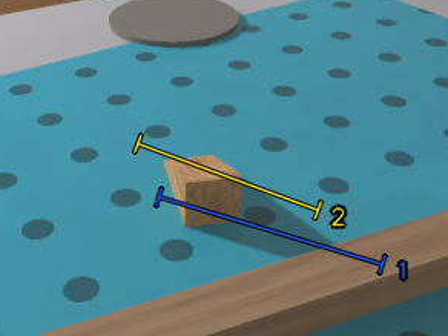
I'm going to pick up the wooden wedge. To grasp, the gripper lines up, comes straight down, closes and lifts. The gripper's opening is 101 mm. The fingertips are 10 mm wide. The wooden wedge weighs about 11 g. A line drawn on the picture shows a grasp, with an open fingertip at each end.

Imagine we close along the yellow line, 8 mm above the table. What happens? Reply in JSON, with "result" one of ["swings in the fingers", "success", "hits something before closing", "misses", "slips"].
{"result": "slips"}
